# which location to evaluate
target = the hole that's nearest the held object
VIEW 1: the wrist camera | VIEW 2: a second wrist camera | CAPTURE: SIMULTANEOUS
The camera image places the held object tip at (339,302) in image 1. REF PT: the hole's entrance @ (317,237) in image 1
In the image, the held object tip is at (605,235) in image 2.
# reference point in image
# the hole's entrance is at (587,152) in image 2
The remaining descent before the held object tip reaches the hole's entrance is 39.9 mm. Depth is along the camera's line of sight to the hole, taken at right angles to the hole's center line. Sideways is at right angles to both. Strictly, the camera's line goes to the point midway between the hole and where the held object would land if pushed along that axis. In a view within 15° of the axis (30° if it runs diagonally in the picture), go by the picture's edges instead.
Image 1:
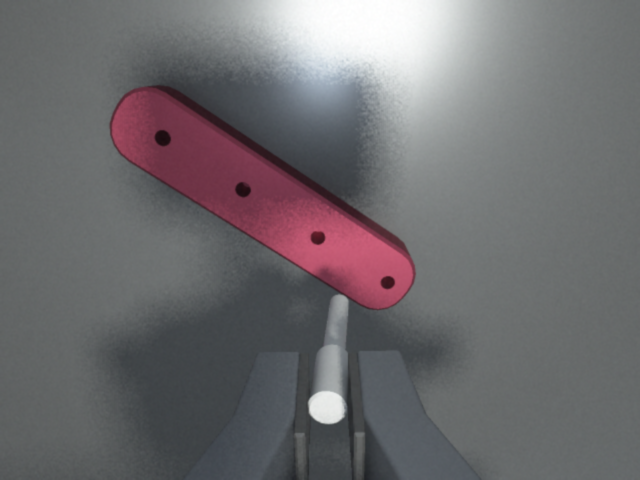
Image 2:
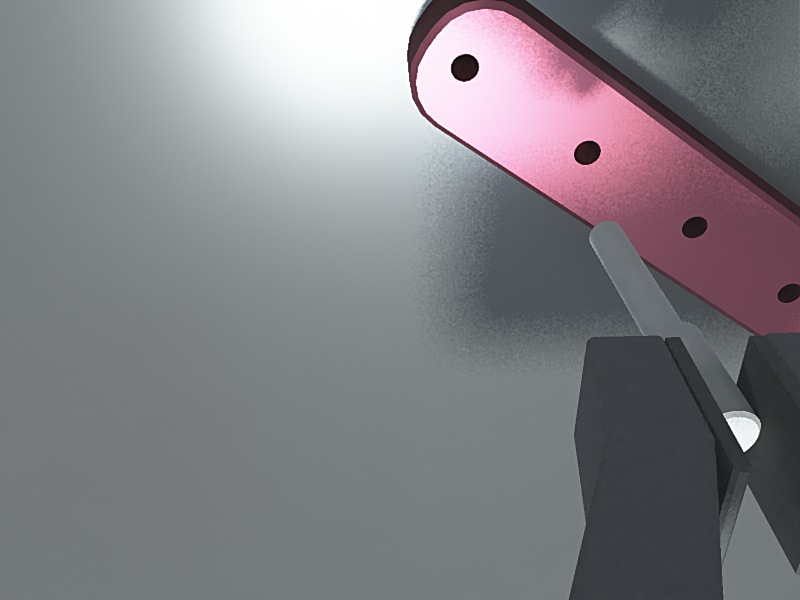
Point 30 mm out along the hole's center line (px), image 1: (316,272)
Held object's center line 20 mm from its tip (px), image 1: (334,341)
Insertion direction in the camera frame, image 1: [0.01, -0.34, 0.94]
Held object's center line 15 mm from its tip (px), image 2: (638,290)
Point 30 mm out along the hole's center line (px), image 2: (625,230)
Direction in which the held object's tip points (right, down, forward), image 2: [-0.10, -0.58, 0.81]
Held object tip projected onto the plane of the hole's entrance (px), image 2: (558,129)
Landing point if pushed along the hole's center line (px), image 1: (336,250)
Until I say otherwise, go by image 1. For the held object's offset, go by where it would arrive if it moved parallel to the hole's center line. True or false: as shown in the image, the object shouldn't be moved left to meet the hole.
False
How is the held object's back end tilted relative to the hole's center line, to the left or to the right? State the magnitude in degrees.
5° left
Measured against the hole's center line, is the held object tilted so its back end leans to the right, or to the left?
Left
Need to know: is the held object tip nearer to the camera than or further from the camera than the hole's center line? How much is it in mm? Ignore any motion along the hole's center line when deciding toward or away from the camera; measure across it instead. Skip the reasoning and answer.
5.1 mm further
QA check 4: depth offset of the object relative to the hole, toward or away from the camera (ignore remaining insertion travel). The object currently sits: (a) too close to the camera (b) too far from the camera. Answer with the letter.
b
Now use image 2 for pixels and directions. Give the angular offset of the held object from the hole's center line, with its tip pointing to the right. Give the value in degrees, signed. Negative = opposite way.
-4
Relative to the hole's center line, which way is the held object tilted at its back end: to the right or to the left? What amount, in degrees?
4° right
